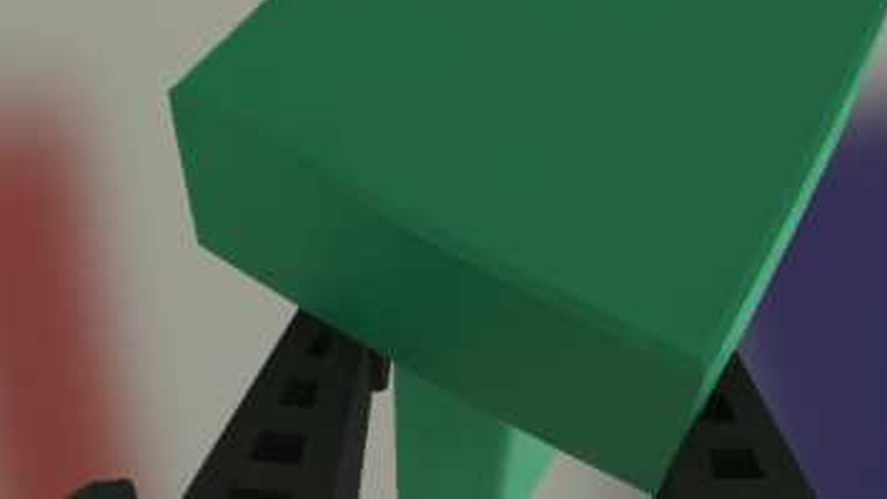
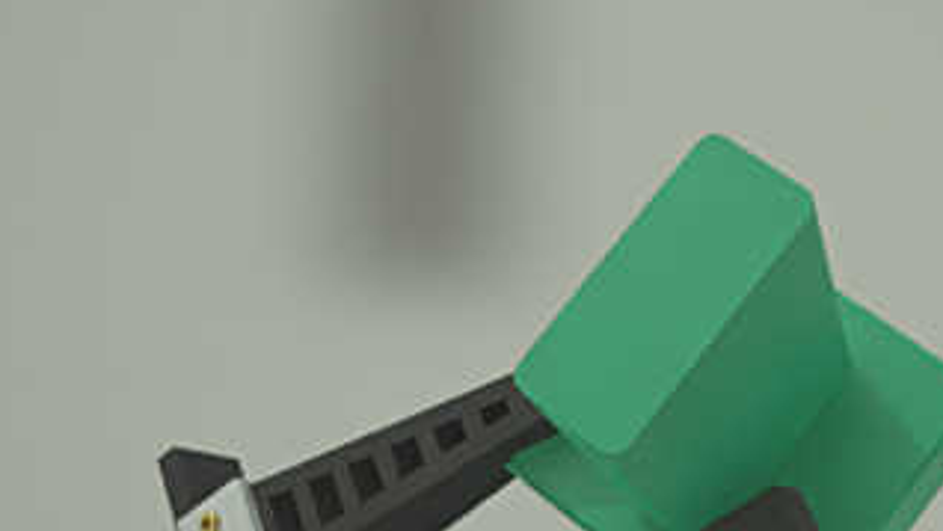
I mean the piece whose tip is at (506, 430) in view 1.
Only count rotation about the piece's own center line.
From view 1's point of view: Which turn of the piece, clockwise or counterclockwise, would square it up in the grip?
Counterclockwise
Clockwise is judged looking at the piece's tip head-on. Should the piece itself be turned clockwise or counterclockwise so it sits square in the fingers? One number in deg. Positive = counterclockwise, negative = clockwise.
-27.9
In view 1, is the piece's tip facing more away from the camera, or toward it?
Away
